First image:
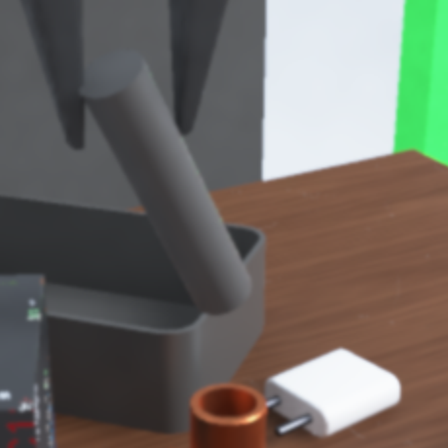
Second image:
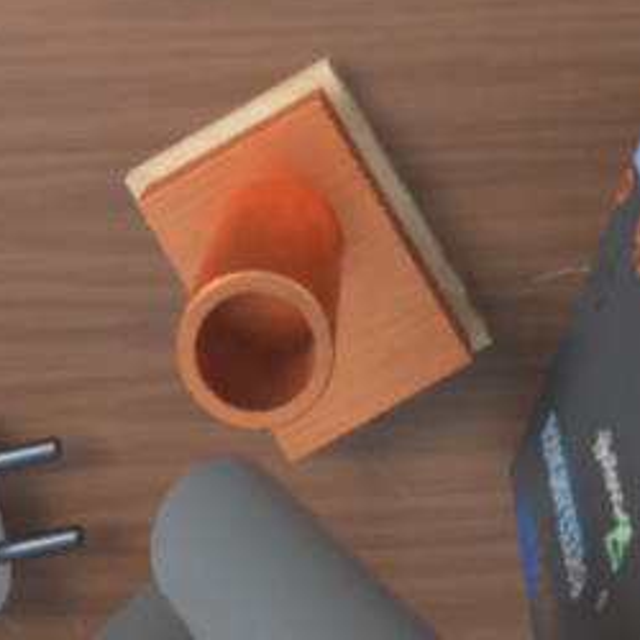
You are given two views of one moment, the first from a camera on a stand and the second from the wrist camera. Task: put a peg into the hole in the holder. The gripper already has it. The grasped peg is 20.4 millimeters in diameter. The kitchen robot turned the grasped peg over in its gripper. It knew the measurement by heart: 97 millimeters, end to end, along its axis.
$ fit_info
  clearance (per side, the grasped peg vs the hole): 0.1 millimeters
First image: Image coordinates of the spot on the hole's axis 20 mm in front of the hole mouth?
[228, 352]

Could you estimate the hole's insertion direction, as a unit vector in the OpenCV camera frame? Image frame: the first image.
[0.02, 0.88, 0.47]

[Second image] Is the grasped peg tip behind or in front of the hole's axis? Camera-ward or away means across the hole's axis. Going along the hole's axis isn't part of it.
Behind

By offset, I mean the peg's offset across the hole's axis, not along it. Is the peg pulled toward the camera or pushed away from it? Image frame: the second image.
pushed

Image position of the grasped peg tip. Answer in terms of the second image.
[221, 534]

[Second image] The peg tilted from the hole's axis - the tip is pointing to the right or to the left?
Left

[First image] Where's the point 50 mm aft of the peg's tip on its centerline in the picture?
[169, 188]

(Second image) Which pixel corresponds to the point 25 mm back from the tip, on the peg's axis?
[291, 616]

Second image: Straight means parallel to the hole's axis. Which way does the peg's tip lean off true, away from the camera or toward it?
Away

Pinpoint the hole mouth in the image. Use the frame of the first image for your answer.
[228, 402]

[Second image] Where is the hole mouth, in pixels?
[255, 351]

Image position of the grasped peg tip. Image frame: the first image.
[223, 291]

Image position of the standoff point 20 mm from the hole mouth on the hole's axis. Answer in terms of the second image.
[241, 415]

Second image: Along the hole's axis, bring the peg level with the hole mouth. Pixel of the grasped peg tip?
[251, 385]

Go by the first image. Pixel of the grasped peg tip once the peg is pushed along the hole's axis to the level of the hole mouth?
[222, 394]
